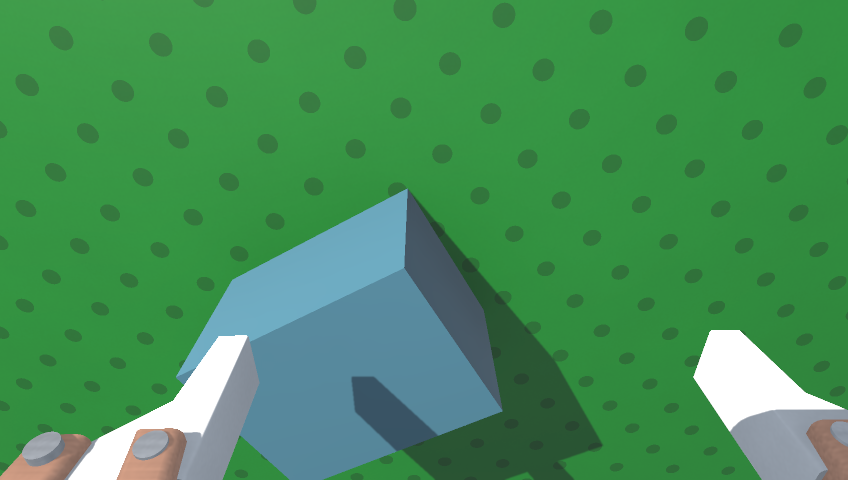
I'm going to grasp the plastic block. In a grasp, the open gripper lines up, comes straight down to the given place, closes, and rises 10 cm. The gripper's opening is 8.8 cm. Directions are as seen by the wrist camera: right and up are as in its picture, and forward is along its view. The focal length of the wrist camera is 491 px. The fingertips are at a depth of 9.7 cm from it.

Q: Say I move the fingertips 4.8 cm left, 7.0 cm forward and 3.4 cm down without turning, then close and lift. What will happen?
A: It slips out as the fingers close.
